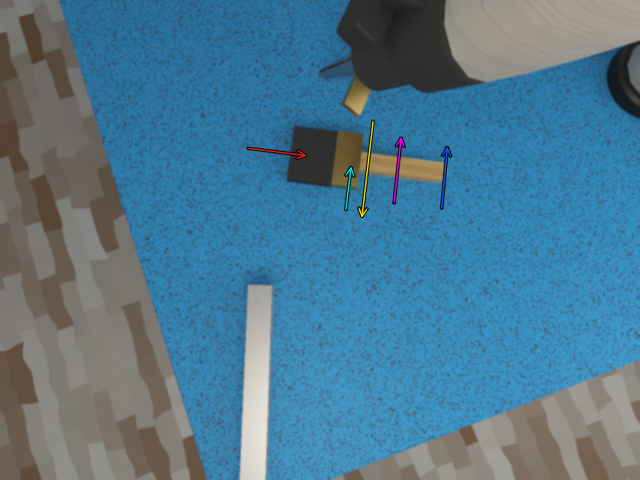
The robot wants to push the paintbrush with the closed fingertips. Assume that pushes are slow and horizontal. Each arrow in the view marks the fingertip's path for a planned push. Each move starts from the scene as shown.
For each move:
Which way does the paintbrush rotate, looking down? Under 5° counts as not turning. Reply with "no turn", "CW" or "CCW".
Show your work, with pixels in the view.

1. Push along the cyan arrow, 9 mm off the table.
Center of mass: (351, 161)
Path: (345, 209) to (350, 167)
The line of the push goes through the center of mass.
That leaves almost no lever to turn it.
Answer: no turn

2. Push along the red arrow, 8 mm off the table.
Center of mass: (351, 161)
Path: (248, 148) to (305, 155)
Looking along the push, its line passes 1 mm right of the center of mass.
That leaves almost no lever to turn it.
Answer: no turn
